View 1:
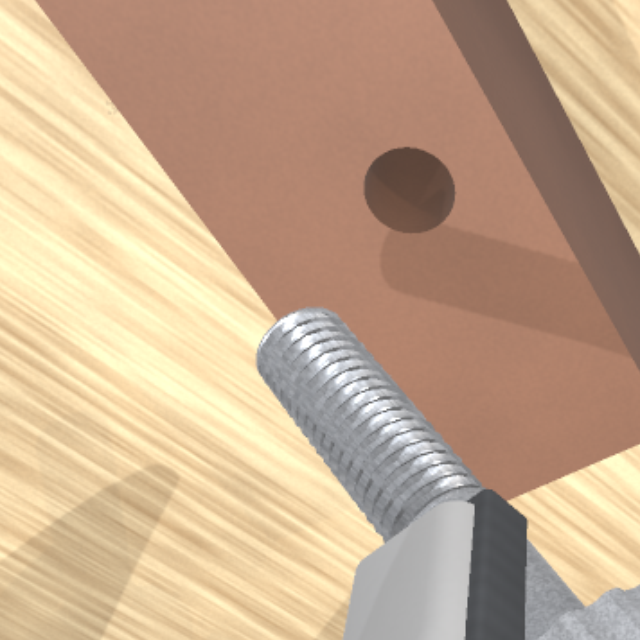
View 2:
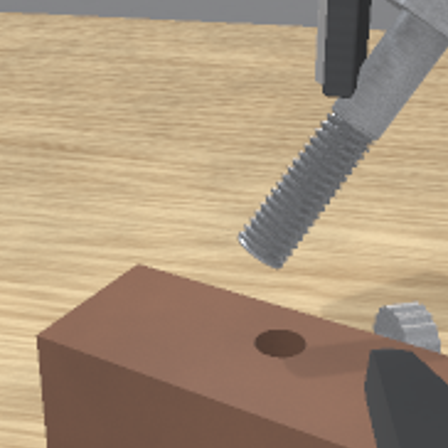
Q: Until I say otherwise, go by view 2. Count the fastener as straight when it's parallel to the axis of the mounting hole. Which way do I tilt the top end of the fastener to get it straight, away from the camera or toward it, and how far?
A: Toward the camera, 12 degrees
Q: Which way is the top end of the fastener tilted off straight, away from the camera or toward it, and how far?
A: Away from the camera, 12 degrees
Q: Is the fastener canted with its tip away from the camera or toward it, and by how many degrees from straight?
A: Tip toward the camera, 12°
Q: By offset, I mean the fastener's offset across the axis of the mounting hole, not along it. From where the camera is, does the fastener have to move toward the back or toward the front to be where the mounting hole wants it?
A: back
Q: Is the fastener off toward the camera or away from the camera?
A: toward the camera
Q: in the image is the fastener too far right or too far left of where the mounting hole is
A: too far left
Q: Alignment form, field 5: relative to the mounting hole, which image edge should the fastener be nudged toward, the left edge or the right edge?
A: Right edge
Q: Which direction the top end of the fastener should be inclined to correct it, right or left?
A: It should be inclined to the left.
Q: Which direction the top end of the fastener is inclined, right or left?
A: It is inclined to the right.
